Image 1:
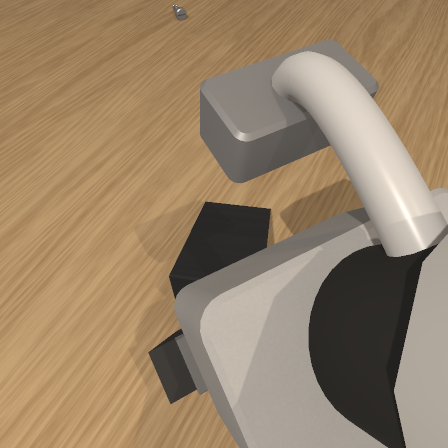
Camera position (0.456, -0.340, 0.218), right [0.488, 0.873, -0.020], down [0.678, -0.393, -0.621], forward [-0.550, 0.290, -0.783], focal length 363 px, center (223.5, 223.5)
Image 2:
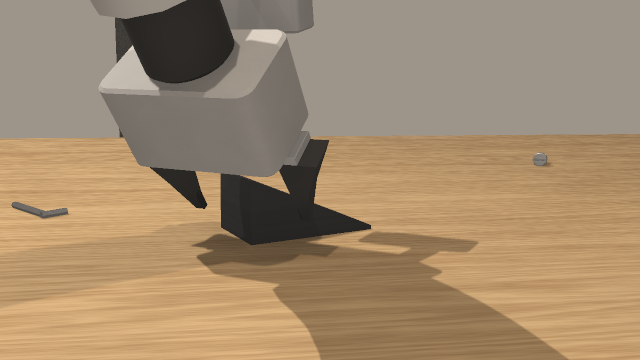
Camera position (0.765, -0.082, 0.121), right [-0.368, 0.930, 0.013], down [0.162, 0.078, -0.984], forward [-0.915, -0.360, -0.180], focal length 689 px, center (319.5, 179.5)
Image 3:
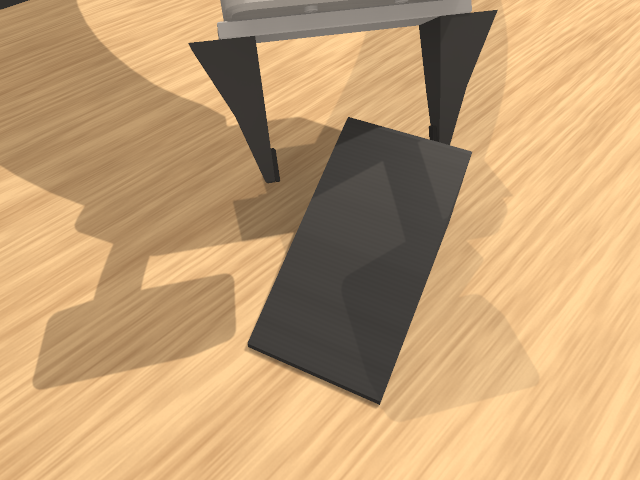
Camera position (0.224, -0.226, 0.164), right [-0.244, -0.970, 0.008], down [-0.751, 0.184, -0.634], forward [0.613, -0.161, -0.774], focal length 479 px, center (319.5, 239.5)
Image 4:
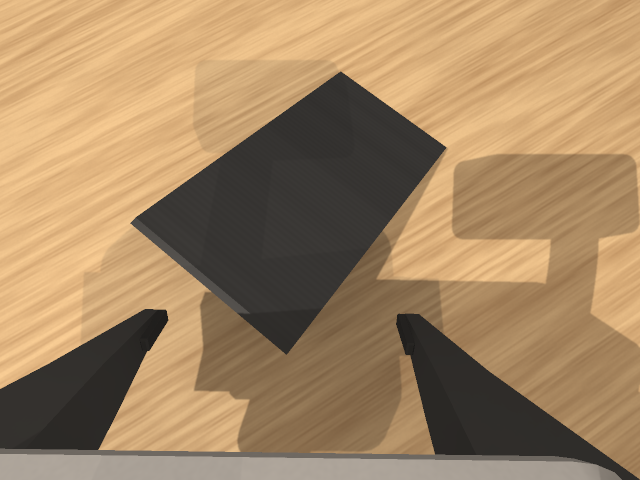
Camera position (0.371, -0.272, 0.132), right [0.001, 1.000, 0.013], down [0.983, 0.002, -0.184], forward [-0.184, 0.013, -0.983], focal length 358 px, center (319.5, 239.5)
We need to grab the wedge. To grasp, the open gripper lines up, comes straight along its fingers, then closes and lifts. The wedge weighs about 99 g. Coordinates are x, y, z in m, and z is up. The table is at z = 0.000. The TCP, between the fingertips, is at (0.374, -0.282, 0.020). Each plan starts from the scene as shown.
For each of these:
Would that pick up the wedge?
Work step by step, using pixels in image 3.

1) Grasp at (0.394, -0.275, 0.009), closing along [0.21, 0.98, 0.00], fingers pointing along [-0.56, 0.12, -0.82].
Open fingertips: (257, 161) and (402, 159)
Their height above the table: 0.009 m
Way in: clear.
Between the pads: nothing. They close 0.010 m to the side of it.
Answer: No.

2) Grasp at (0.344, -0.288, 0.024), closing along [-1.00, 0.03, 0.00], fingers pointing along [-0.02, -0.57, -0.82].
Open fingertips: (369, 152) and (424, 279)
Their height above the table: 0.024 m
Way in: a finger hits the wedge at (346, 121).
Answer: No.
